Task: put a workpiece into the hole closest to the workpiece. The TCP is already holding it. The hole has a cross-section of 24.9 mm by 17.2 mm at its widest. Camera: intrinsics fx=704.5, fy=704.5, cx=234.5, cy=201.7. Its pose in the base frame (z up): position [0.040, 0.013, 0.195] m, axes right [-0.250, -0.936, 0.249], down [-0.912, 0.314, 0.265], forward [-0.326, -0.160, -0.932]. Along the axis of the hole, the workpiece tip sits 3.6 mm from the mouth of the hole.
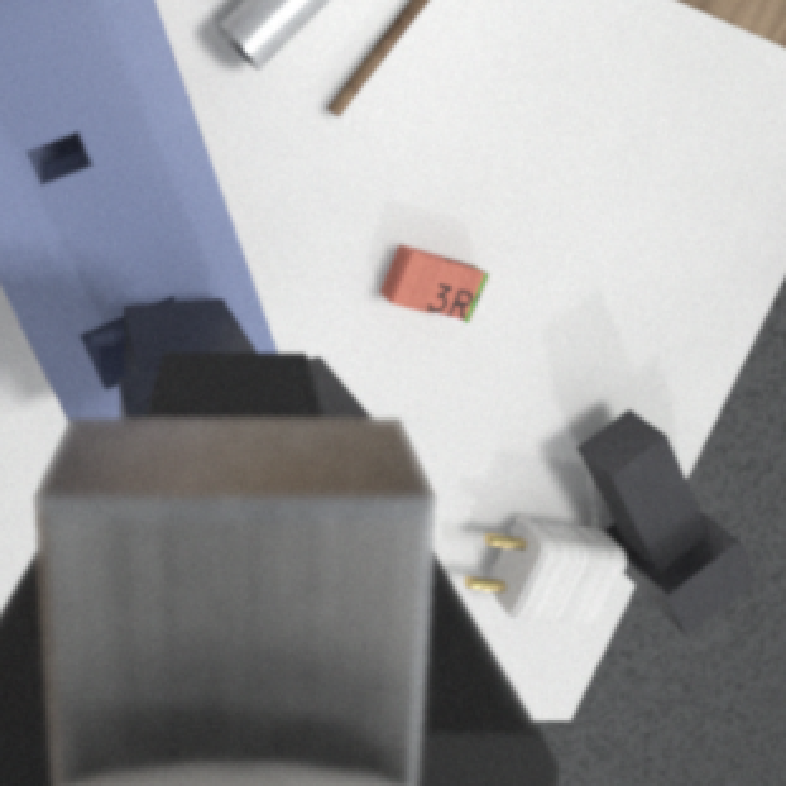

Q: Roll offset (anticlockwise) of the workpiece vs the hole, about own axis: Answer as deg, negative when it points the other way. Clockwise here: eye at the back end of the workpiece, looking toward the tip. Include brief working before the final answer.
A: Across its tip, its midline runs from [124, 338] to [222, 329]
Matched to the hole, that would run from [128, 353] to [219, 314]
So it's rolled about 20° clockwise
Final answer: -20
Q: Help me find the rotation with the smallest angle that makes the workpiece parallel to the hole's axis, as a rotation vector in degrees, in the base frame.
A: [0, -4, 0]
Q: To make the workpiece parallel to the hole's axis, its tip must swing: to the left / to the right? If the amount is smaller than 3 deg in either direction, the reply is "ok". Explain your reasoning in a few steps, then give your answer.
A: Tip at [174, 334]
10 mm back along its center line: [180, 350]
If it were straight, that would be at [181, 352]
The difference has a component of 0.1 px to the left
At about 4.29 px/mm, that's 0.1 / 4.29 = 0.0 mm
Its back end leans asin(0.0 / 10) = 0° that way
Final answer: ok
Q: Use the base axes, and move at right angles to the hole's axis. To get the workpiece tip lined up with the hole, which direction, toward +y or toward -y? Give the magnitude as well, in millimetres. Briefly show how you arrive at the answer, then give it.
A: Move to the right ≈ -9.0 mm, along [-0.01, -1.00, 0.00]
Move away from the viewer ≈ 1.0 mm, along [-1.00, 0.01, 0.00]
y: -9.0 × -1.0 + 1.0 × 0.01 = 9.0 mm
Final answer: +y, 9.0 mm
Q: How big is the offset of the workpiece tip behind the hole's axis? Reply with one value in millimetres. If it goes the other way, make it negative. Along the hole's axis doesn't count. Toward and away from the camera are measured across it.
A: -1.0
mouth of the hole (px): [139, 343]
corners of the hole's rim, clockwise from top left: [79, 334], [173, 295], [196, 351], [105, 390]
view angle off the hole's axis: 28 deg
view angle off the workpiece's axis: 24 deg
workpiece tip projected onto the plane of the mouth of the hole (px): [172, 327]
